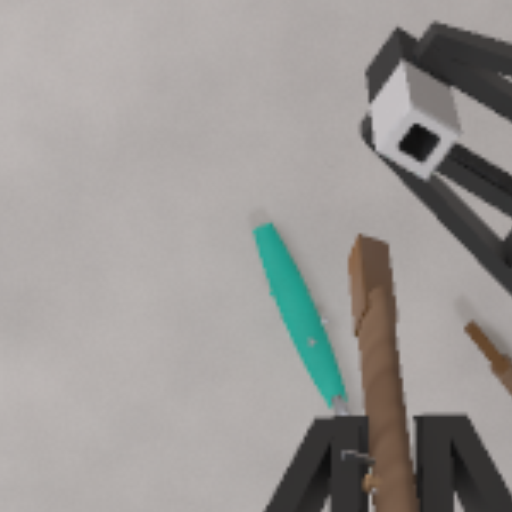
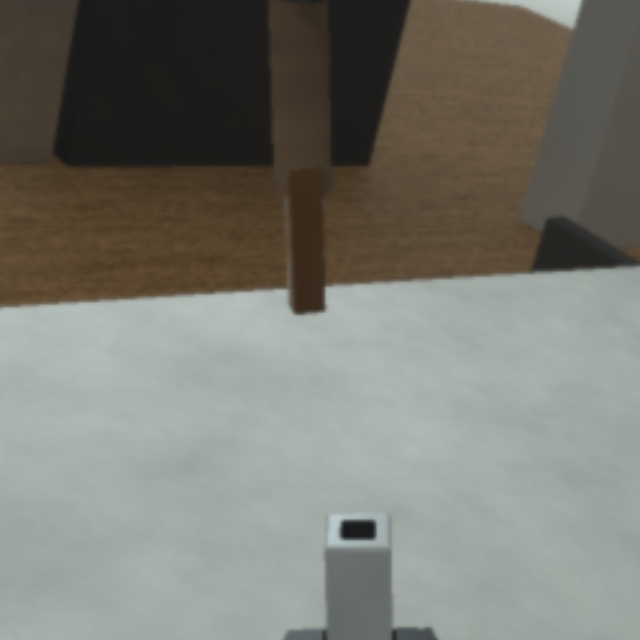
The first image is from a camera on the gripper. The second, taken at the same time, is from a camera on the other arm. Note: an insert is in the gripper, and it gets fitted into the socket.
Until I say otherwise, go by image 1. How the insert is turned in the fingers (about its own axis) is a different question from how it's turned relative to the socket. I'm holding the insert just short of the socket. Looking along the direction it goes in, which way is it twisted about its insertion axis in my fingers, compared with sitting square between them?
Clockwise
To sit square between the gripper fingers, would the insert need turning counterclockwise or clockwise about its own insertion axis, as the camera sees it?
Counterclockwise
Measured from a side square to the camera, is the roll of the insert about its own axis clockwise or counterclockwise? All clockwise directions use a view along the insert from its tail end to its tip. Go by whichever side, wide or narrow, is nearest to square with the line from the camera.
clockwise
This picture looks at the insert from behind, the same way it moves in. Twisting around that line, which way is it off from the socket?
Counterclockwise.
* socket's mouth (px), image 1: (419, 143)
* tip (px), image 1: (368, 251)
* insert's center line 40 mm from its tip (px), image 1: (390, 462)
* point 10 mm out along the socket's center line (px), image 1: (425, 178)
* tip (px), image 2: (306, 307)
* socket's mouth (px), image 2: (358, 529)
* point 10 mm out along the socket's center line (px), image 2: (356, 453)
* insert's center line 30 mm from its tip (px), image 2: (299, 33)
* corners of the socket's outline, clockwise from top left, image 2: (341, 520), (374, 520), (375, 538), (341, 539)
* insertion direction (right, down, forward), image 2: [0.01, 0.92, 0.40]
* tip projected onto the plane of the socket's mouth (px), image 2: (313, 504)
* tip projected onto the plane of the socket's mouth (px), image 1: (357, 154)
